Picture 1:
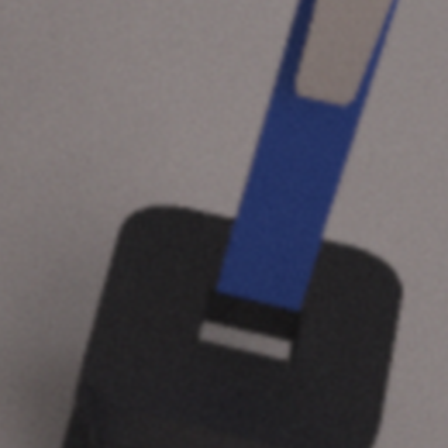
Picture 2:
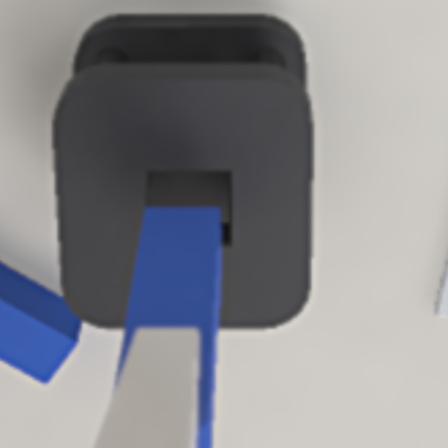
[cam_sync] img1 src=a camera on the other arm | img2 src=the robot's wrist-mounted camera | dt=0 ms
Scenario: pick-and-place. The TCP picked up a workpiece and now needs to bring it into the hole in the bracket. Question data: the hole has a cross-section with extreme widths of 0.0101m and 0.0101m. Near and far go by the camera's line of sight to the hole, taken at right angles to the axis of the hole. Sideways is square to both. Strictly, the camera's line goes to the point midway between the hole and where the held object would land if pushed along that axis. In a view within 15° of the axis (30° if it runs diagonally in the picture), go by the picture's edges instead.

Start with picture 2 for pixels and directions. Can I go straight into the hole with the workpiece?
Yes. It's lined up and straight, so push it straight in.

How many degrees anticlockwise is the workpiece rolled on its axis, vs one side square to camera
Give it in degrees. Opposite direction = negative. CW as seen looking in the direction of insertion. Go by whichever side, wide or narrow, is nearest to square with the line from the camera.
6
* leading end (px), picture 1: [262, 277]
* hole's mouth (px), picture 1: [250, 325]
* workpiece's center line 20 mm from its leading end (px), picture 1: [307, 131]
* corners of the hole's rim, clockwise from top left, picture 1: [212, 285], [302, 307], [290, 366], [197, 344]
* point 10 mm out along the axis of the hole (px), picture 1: [271, 257]
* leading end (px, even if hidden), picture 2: [183, 239]
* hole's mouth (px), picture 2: [188, 208]
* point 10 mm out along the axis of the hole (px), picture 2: [185, 249]
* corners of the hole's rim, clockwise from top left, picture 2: [147, 172], [228, 172], [229, 243], [149, 244]
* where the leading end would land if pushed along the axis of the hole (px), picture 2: [186, 210]
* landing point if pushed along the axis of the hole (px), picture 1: [247, 326]
